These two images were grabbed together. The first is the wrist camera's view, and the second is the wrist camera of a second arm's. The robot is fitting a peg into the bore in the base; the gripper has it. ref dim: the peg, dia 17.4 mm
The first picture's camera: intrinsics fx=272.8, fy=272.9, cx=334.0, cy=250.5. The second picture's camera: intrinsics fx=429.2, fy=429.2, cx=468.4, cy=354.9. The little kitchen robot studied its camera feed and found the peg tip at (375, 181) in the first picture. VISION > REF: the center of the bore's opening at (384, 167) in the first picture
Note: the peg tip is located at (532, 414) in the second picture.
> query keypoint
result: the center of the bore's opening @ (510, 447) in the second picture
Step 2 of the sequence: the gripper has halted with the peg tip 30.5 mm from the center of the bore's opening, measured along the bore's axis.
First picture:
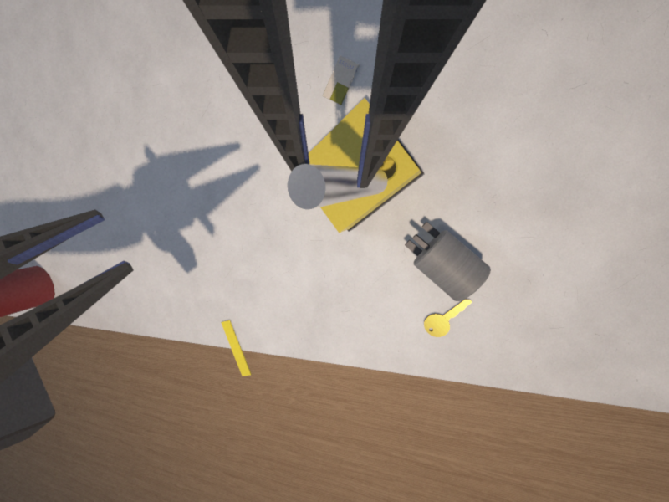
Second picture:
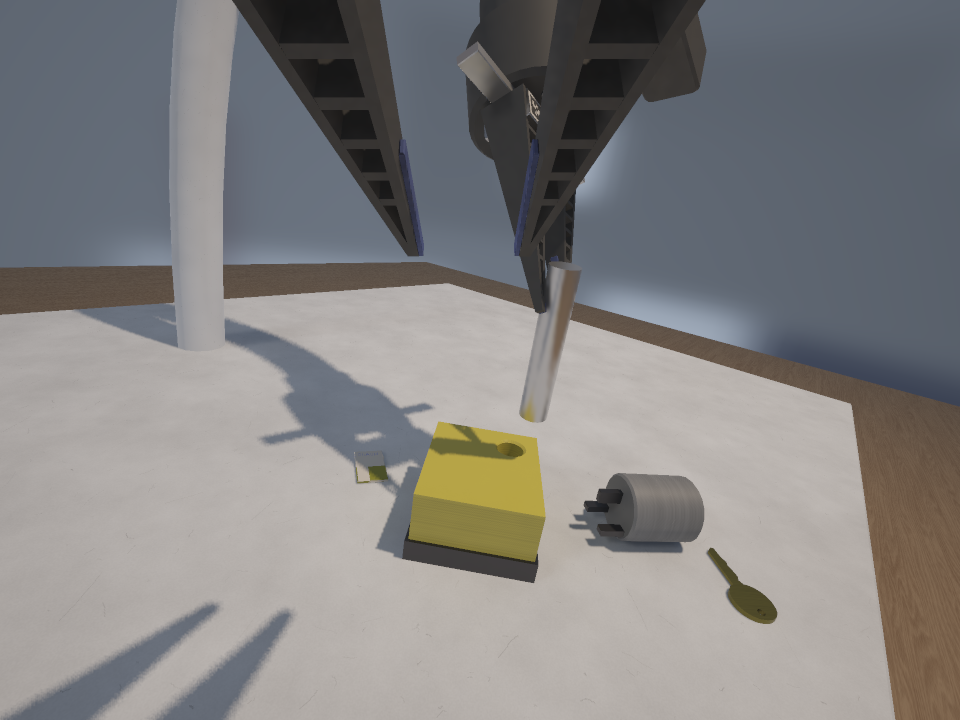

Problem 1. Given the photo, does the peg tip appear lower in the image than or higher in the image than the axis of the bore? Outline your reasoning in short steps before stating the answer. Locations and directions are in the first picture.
Tip at (375, 181), bore at (384, 167)
Gap along the axis ≈ 30.5 mm
Pushed straight in, it lands at (382, 183)
Its miss has a component of 15.5 px toward the bottom of the picture
Scale that way ≈ 1.32 px/mm
Offset = 15.5 / 1.32 = 11.7 mm
So: Lower
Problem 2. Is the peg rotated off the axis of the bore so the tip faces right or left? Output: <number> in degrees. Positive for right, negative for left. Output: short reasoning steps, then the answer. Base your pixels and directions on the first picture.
Tip at (375, 181)
50 mm back along its center line: (347, 183)
If it were straight, that would be at (356, 177)
The difference has a component of 9.0 px left
At about 1.84 px/mm, that's 9.0 / 1.84 = 4.9 mm
Its rear end leans asin(4.9 / 50) = 6° that way, so its tip points right
So: 6
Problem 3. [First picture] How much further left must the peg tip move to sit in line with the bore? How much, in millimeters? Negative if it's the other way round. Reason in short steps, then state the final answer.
Tip at (375, 181), bore at (384, 167)
Gap along the axis ≈ 30.5 mm
Pushed straight in, it lands at (382, 183)
Its miss has a component of 1.4 px left
Scale that way ≈ 1.27 px/mm
Offset = 1.4 / 1.27 = 1.1 mm
So: -1.1
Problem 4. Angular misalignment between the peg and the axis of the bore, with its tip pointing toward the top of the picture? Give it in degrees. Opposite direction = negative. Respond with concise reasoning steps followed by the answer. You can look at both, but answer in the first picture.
Tip at (375, 181)
50 mm back along its center line: (347, 183)
If it were straight, that would be at (356, 177)
The difference has a component of 6.4 px toward the bottom of the picture
At about 1.97 px/mm, that's 6.4 / 1.97 = 3.2 mm
Its rear end leans asin(3.2 / 50) = 4° that way, so its tip points toward the top of the picture
So: 4
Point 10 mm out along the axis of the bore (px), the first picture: (382, 166)
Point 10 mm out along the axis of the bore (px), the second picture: (513, 434)
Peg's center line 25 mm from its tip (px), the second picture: (540, 379)
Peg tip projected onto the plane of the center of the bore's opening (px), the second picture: (523, 456)
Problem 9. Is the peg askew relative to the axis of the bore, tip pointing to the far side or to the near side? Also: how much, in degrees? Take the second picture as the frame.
7° to the far side
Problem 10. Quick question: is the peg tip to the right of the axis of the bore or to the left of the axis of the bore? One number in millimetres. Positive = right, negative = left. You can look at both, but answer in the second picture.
9.4
